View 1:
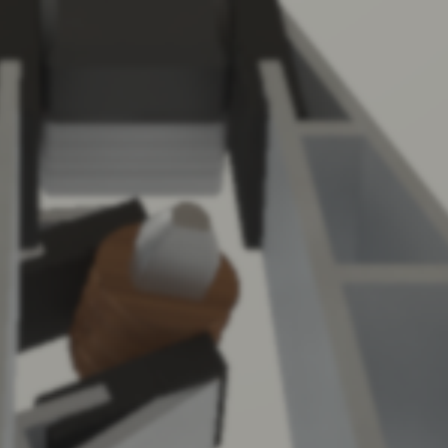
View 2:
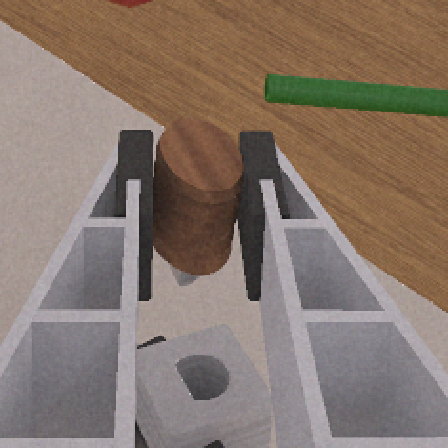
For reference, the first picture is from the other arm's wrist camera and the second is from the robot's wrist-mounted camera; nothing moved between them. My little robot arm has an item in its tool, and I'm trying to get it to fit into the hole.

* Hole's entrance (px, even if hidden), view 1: [128, 123]
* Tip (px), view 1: [190, 219]
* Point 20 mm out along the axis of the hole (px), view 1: [125, 227]
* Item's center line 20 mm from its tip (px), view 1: [154, 310]
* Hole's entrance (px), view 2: [200, 375]
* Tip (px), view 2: [181, 274]
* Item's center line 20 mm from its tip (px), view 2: [193, 202]
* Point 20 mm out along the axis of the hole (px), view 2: [203, 291]
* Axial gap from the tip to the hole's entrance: 17.4 mm
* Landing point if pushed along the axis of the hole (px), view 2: [179, 346]
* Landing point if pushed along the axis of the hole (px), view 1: [197, 128]
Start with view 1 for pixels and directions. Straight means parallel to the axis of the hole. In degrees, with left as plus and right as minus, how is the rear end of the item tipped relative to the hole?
+12°
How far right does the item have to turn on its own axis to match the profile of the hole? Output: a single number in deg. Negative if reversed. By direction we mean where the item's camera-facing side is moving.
2
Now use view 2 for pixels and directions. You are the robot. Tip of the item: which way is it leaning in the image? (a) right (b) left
b
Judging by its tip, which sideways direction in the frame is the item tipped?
Left
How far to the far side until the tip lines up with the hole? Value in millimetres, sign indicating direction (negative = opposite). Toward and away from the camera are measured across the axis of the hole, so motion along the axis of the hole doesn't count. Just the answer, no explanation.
-7.4
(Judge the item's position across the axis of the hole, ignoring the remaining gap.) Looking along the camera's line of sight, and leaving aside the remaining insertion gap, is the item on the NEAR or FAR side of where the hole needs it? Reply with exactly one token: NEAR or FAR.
FAR
